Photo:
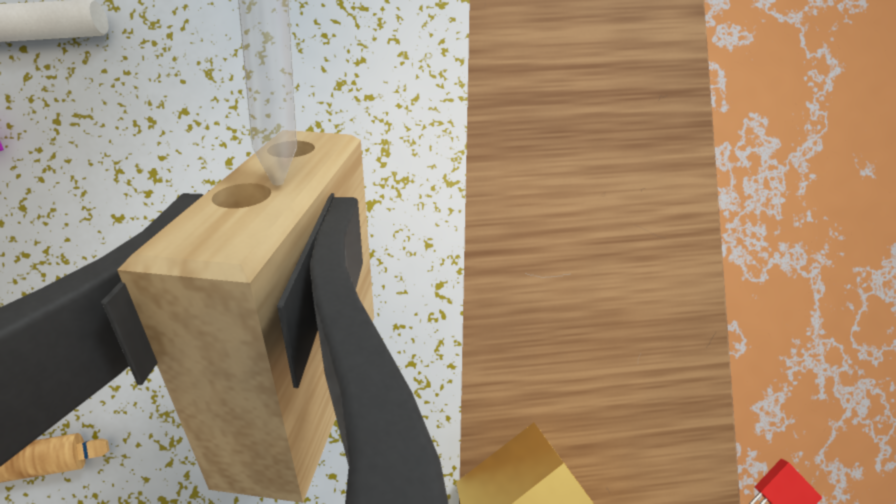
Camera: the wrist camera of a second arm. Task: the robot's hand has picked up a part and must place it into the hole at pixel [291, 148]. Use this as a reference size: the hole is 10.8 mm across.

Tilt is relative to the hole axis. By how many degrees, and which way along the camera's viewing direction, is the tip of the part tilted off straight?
7° toward the camera

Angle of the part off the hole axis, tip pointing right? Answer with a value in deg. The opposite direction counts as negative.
-5

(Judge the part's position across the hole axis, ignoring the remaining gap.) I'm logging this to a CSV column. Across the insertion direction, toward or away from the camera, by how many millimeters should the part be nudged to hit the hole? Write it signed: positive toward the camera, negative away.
-21.3

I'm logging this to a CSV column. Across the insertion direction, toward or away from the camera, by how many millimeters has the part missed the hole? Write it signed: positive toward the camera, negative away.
21.3

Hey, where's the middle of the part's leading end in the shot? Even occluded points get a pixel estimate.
(277, 183)

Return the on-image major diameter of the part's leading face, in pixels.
11 px

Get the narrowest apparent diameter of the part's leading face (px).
3 px

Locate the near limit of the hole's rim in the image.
(293, 157)

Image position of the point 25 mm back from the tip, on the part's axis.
(267, 45)

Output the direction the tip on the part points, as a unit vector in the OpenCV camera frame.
[-0.07, 0.91, 0.41]

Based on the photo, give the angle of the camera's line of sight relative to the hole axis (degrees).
69°

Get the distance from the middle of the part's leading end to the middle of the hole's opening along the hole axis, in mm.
1.3 mm

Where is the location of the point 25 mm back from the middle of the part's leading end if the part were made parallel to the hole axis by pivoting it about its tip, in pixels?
(253, 47)

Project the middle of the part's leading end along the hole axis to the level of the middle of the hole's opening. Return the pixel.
(278, 189)
